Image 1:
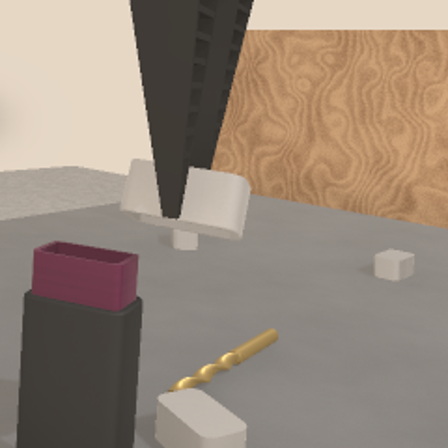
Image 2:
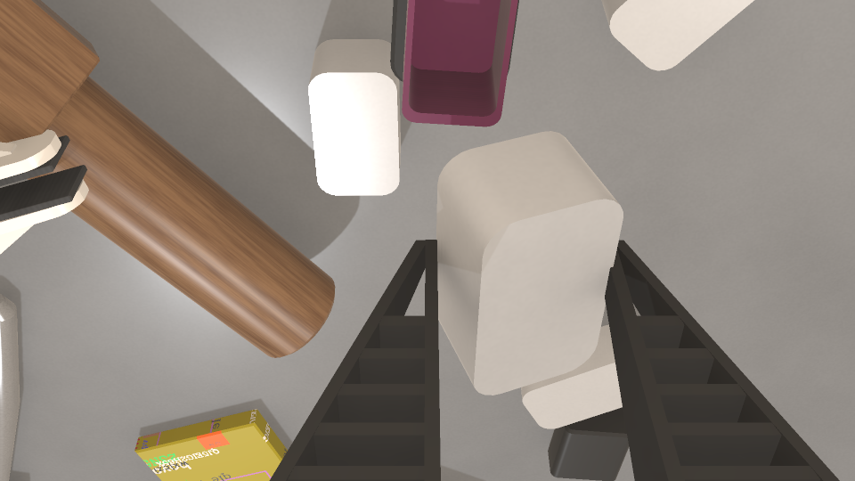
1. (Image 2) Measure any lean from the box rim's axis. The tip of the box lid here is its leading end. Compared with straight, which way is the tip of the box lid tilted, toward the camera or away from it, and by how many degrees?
Toward the camera, 5°
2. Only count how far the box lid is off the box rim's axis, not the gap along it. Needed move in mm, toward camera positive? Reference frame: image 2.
25.2 mm
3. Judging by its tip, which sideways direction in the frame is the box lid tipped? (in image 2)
Left
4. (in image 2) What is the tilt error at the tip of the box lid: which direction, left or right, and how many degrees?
Left, 21°
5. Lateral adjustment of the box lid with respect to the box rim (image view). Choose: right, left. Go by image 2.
Left
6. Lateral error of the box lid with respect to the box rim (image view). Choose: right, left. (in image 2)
Right
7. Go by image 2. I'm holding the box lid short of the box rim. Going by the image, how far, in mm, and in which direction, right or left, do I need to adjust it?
3.2 mm, left
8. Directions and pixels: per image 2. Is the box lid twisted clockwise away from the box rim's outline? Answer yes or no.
No
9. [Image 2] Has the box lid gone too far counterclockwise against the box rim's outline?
Yes
